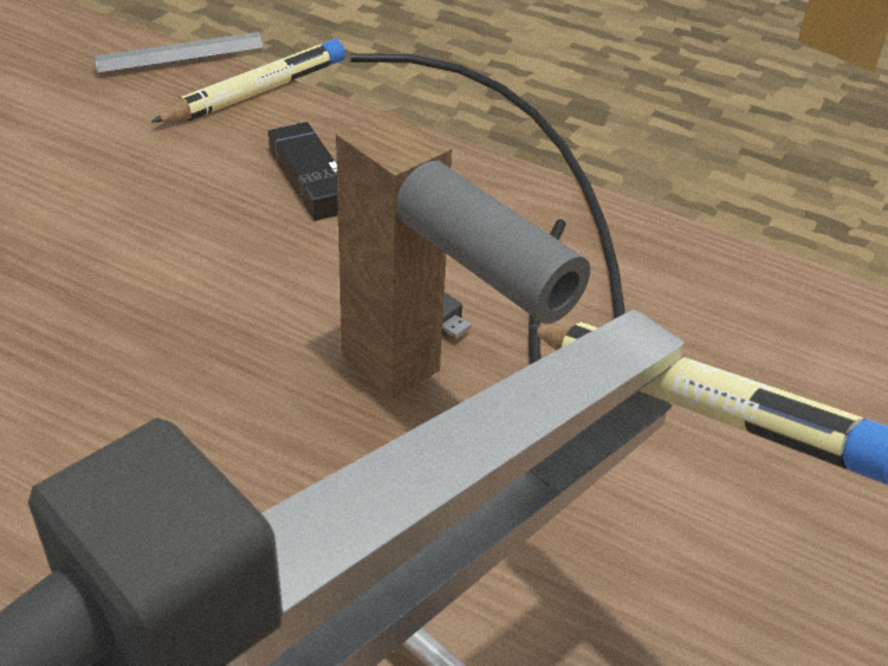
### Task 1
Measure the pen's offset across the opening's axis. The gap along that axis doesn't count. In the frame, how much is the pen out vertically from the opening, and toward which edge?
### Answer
12 mm, toward the bottom edge
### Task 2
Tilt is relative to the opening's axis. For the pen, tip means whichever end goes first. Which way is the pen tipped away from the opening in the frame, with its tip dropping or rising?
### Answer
dropping
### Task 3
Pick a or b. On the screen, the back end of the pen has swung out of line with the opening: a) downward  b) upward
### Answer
b
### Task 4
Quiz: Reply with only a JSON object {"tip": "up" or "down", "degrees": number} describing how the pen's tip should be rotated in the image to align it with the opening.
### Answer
{"tip": "up", "degrees": 13}
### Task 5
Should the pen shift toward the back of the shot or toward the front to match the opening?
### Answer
Toward the back
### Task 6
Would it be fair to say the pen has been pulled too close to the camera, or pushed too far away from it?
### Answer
pulled
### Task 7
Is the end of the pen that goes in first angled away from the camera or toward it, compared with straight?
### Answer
away
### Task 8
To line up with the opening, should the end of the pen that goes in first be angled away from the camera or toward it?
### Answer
toward
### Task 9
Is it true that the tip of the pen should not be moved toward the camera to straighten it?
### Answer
No
